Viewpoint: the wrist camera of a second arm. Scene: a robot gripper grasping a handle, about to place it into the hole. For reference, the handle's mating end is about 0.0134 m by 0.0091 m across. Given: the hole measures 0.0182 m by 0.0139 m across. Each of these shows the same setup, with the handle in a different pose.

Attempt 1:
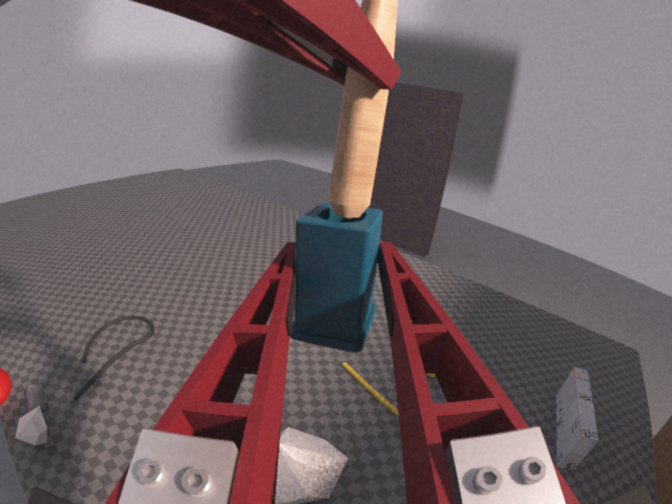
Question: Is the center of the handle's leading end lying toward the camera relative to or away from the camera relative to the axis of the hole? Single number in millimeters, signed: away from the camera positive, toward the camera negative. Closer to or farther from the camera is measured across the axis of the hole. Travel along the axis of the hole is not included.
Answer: -2.3
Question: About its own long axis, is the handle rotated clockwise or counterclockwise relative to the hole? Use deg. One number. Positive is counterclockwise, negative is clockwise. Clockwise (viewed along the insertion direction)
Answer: -40
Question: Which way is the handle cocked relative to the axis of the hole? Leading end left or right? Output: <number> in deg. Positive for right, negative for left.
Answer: -5
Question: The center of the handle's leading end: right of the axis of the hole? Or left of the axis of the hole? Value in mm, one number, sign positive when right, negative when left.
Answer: 1.3

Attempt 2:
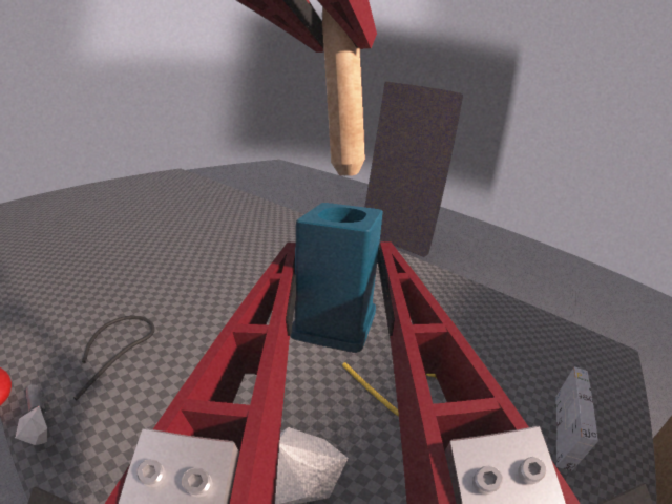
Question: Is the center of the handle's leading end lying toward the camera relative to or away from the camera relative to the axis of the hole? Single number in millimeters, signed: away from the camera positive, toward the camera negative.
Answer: 4.1
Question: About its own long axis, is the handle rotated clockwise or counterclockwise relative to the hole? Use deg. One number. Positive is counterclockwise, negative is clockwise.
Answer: -3
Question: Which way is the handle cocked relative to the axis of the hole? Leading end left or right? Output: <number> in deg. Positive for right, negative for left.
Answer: 7
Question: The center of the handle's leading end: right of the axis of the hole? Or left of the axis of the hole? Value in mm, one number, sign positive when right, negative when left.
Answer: 1.0

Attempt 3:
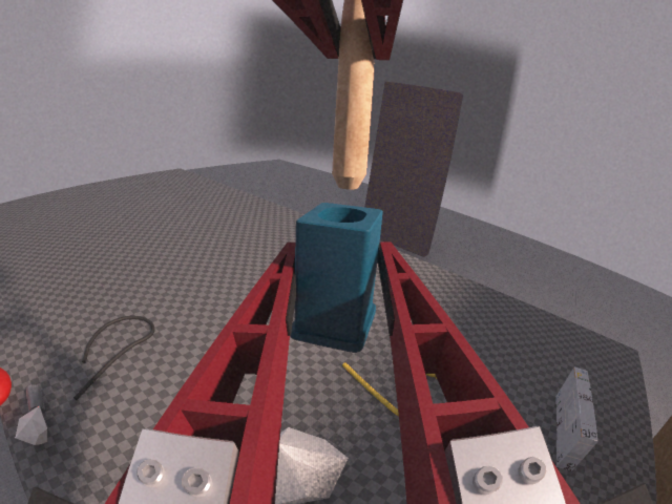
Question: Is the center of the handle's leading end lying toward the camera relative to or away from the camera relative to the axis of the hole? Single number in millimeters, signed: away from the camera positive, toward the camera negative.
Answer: -1.3
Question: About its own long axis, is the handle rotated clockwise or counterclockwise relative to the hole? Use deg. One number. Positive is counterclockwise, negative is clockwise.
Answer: 0
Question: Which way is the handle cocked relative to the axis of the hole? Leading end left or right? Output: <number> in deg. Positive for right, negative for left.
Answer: 0
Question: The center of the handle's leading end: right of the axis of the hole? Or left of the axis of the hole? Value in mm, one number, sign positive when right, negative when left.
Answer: 1.1

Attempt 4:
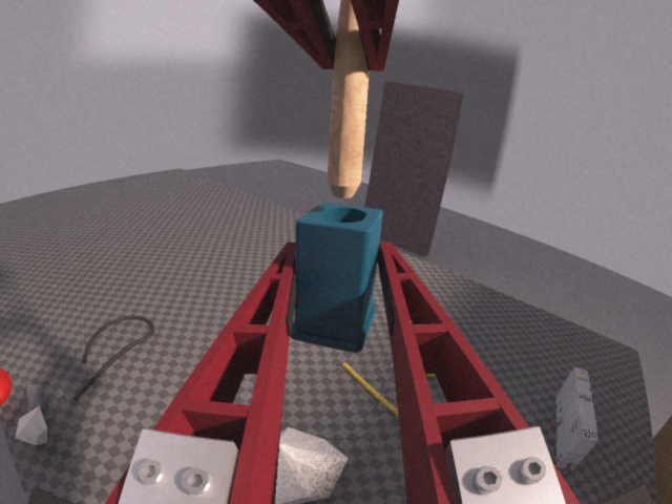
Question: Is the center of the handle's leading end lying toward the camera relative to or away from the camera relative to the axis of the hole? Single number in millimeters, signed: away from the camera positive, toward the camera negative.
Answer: 0.5
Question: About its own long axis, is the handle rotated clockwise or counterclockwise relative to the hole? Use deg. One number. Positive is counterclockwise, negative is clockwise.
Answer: 0
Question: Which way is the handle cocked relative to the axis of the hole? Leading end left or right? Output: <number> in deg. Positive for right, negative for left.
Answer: 0
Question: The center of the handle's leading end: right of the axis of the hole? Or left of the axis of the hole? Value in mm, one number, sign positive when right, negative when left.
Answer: -0.2

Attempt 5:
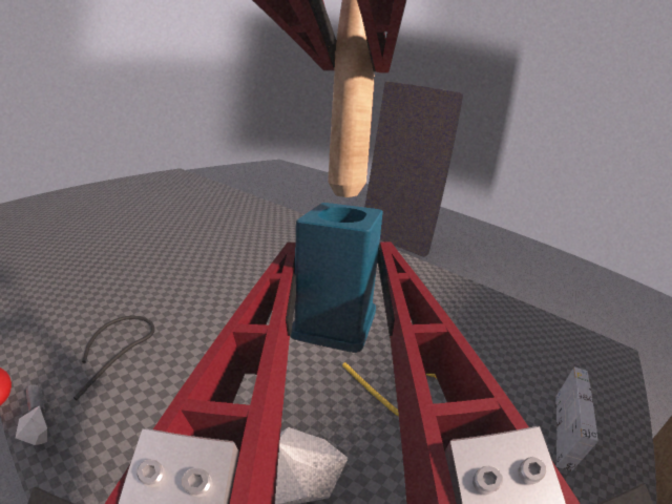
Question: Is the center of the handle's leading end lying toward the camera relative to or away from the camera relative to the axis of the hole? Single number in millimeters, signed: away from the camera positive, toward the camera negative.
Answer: 2.5
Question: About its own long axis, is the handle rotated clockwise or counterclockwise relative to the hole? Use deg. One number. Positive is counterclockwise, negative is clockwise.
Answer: -23
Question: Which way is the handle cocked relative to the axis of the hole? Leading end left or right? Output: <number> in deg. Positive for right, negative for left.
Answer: 0
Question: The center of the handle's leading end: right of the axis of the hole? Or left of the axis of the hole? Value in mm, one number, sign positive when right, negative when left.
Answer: 0.7

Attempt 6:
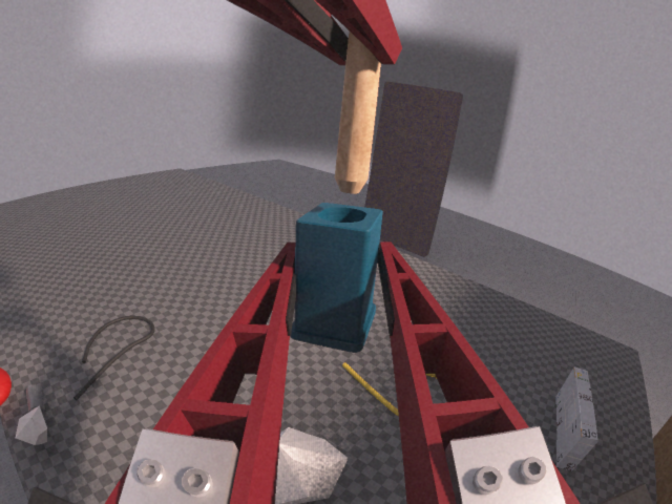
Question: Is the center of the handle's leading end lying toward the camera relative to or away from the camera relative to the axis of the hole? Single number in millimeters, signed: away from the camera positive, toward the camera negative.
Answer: -0.3
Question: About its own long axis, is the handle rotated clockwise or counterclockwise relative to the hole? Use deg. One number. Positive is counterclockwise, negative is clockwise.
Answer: 1
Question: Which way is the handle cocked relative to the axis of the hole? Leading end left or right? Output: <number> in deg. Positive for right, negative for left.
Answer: -2
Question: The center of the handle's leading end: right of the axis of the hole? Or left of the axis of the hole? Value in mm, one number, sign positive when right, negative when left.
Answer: 1.7

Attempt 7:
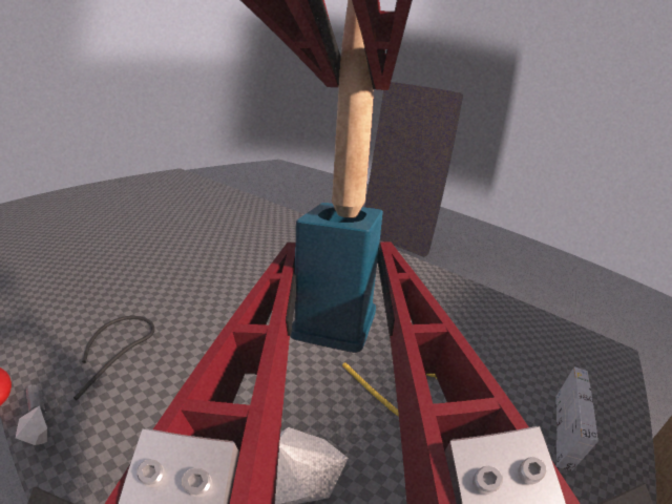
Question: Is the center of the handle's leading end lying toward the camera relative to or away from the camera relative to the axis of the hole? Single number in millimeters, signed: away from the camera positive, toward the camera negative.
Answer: 0.2
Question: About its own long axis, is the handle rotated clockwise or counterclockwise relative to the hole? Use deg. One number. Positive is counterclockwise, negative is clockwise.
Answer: 0
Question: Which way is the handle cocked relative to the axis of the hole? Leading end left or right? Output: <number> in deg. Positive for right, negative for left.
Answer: 0
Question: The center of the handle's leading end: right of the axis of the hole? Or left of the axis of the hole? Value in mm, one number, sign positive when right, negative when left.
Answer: 1.5

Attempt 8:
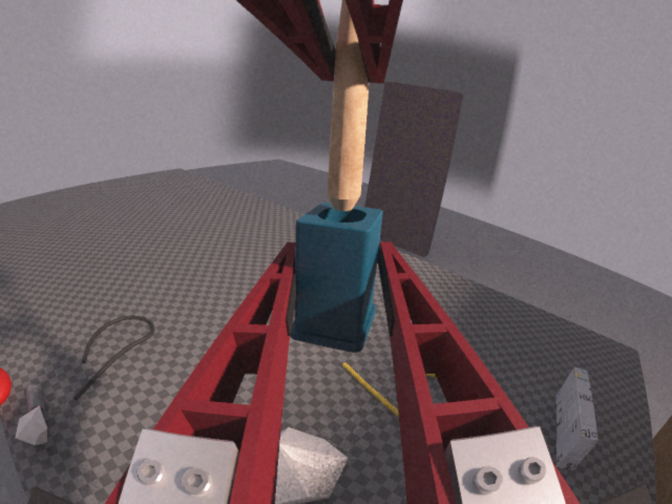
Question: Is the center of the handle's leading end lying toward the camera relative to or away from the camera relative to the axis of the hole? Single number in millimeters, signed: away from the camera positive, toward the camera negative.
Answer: 0.0
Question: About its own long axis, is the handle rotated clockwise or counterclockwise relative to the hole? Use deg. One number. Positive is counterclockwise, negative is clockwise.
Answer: 0
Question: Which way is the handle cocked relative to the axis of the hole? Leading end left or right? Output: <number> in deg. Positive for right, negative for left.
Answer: 0
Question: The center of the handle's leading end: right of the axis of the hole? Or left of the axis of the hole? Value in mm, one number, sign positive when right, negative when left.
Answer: 0.0
